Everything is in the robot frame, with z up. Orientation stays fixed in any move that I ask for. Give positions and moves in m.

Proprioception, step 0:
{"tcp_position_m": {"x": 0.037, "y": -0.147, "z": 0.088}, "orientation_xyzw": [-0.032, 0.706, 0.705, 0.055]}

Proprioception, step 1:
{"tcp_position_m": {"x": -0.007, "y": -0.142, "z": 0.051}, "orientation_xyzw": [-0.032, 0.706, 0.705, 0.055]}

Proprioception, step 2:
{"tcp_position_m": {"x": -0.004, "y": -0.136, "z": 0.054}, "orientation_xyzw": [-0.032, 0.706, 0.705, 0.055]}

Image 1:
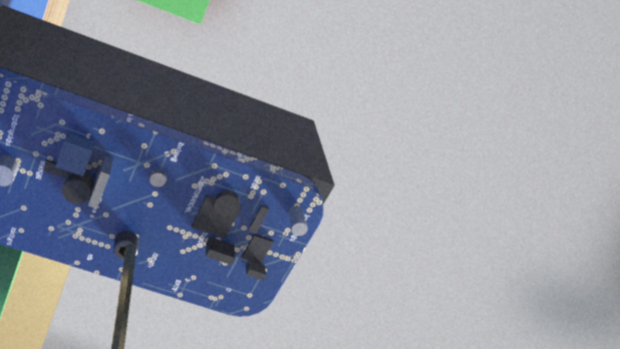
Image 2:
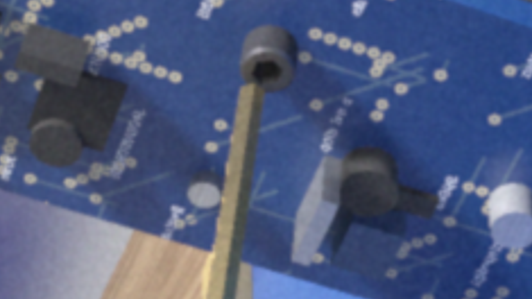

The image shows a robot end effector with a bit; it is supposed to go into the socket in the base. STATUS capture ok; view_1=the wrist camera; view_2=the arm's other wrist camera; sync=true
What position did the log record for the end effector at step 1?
{"x": -0.007, "y": -0.142, "z": 0.051}
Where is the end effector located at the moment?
{"x": -0.004, "y": -0.136, "z": 0.054}
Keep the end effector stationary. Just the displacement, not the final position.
{"x": 0.000, "y": 0.000, "z": 0.000}
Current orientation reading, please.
[-0.032, 0.706, 0.705, 0.055]
